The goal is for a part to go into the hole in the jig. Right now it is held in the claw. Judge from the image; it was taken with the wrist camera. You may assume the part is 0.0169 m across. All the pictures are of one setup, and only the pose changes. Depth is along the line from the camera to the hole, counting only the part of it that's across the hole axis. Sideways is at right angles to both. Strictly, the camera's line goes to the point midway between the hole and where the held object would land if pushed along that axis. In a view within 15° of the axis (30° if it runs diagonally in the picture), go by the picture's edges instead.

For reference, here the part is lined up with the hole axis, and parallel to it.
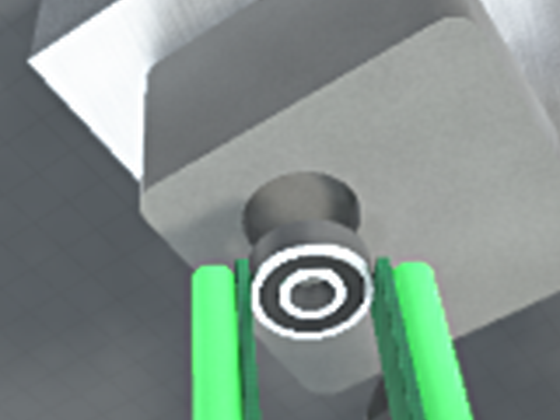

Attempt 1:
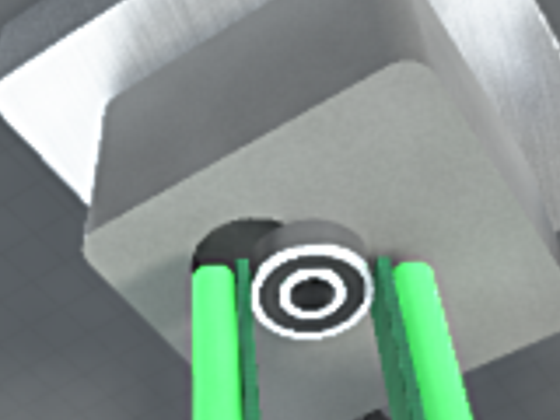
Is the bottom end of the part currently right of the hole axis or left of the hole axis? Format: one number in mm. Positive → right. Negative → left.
+7.5

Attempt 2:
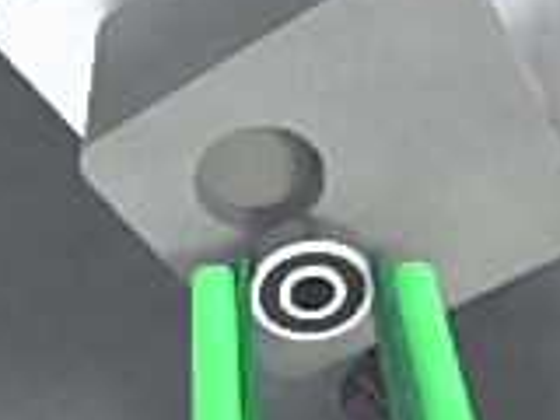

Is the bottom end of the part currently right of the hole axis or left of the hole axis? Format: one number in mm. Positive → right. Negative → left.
+5.0

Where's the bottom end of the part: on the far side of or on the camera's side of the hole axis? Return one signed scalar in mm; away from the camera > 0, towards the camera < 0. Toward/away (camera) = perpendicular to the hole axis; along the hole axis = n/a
+14.3

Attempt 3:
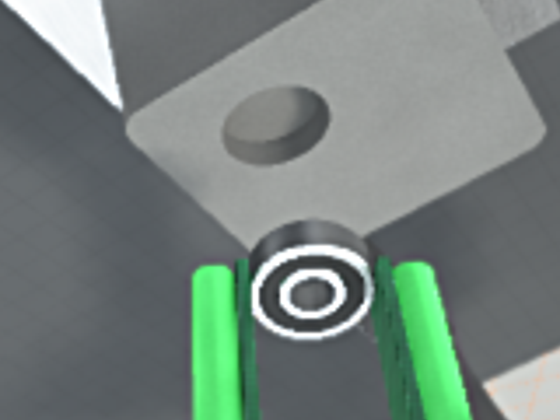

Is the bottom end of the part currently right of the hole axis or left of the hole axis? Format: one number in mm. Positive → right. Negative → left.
-1.8

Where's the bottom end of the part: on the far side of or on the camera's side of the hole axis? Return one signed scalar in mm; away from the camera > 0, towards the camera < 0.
-1.3

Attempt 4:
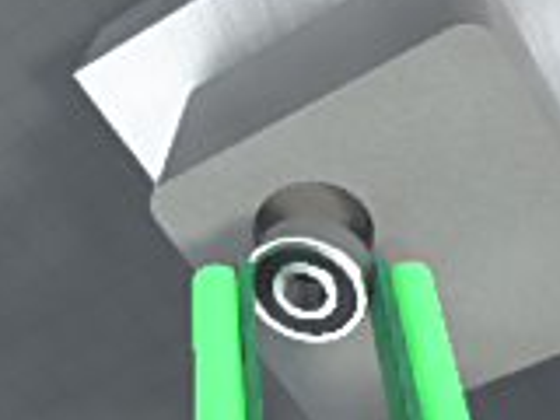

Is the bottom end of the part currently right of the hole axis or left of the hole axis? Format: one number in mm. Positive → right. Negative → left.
+0.7

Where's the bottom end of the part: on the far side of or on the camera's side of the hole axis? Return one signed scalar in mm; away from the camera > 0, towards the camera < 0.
+1.6

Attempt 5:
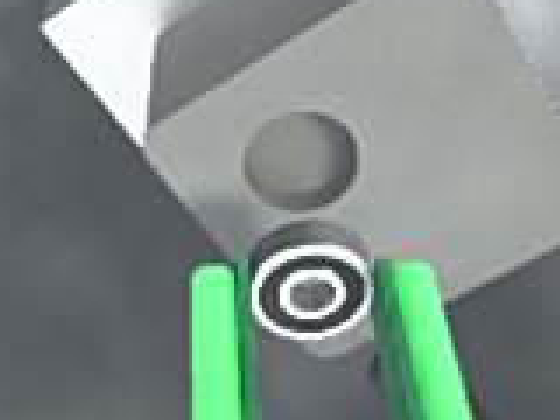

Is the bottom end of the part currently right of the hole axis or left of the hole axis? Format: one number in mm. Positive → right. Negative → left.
-1.0

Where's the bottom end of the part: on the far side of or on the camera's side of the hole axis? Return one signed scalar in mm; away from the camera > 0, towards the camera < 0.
+5.9

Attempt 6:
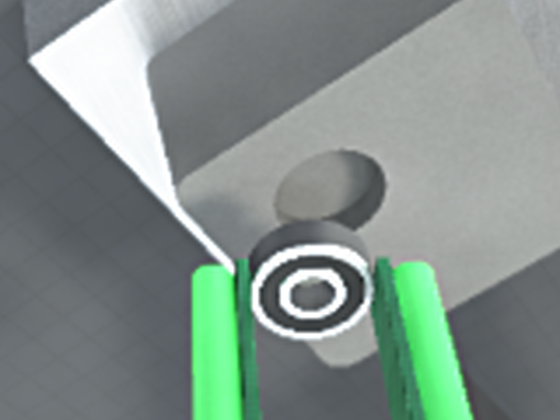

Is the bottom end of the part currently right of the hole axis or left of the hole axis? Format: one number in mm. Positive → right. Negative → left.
-6.6

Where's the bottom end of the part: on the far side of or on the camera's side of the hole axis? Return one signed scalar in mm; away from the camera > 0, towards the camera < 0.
-2.9

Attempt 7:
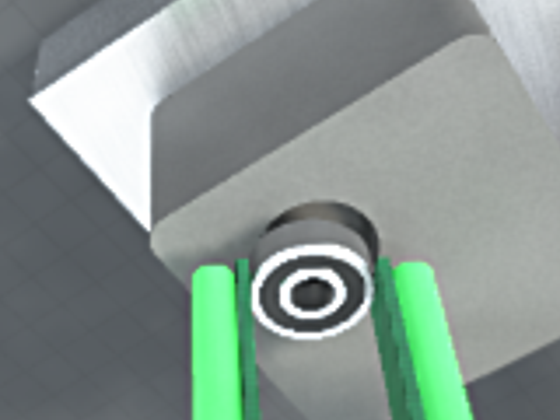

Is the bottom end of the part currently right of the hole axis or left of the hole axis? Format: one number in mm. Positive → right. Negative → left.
-1.7

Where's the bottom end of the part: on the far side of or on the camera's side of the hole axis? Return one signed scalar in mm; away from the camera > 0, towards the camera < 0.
0.0
